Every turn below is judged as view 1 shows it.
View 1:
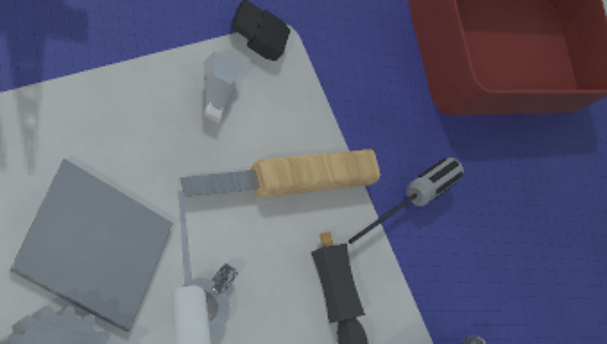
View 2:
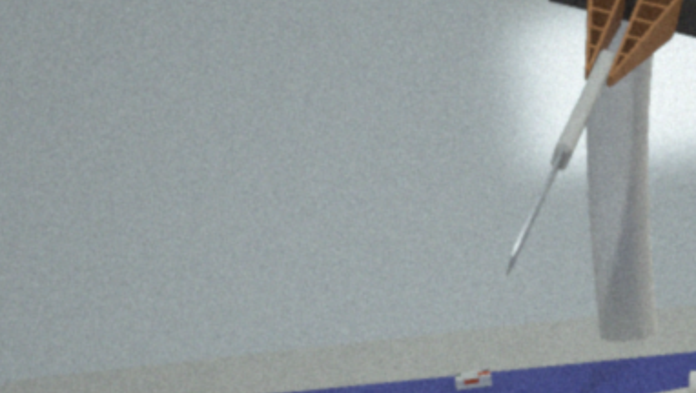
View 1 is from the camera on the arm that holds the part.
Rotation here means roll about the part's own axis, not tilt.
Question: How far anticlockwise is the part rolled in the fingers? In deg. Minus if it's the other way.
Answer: 9
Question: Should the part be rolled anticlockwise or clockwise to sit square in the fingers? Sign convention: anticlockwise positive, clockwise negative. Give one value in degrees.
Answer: -9
